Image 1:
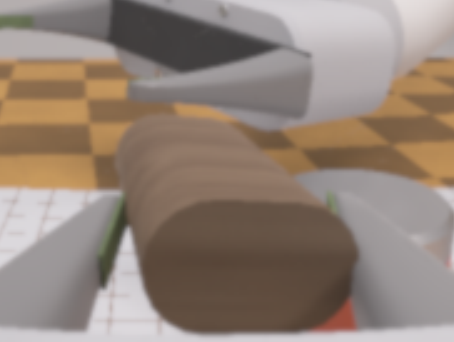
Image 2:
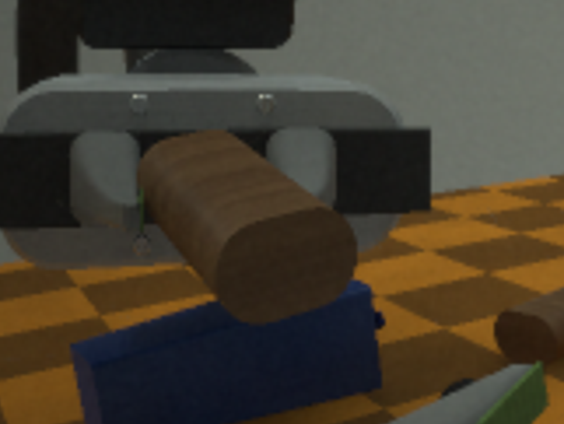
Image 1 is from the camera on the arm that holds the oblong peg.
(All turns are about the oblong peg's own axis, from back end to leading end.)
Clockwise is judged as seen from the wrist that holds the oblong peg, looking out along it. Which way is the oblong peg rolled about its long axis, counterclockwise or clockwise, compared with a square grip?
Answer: Clockwise
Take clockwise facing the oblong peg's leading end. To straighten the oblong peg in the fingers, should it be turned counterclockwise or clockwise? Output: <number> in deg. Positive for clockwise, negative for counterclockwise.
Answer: 7
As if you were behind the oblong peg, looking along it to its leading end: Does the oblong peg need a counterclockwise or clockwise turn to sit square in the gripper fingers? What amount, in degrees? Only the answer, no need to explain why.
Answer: Counterclockwise, 7°
